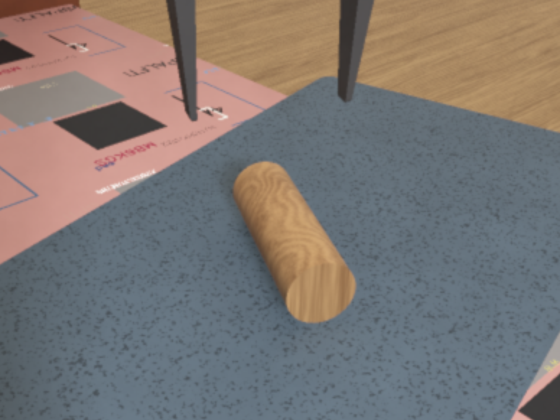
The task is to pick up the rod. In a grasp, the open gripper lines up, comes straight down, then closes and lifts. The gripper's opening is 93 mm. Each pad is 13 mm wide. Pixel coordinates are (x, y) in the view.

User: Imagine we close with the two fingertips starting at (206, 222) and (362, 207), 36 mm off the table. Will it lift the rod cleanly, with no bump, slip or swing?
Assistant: No.
